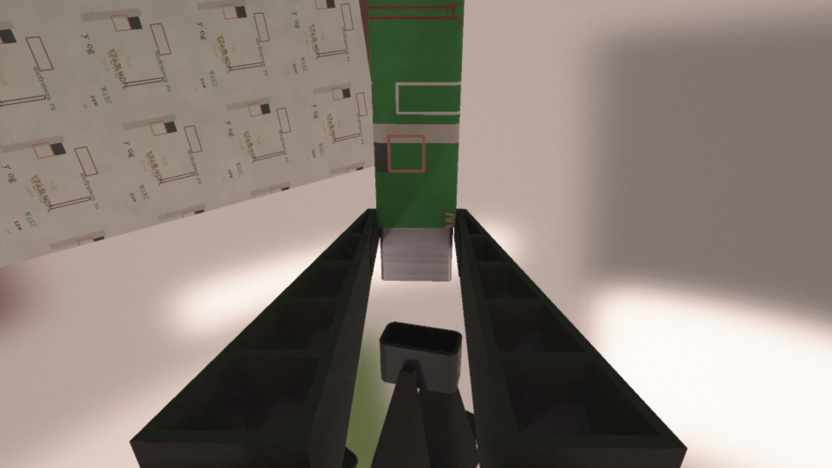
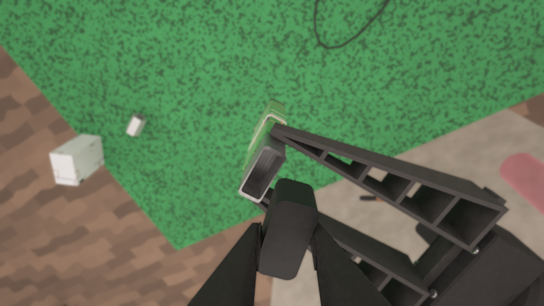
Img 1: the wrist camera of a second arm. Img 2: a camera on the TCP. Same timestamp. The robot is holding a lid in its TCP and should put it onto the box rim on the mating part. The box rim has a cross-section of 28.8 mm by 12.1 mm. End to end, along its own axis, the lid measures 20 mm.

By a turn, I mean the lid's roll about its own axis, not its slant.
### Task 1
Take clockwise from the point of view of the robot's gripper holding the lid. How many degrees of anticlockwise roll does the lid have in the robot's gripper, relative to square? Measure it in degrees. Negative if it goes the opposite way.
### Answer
-18
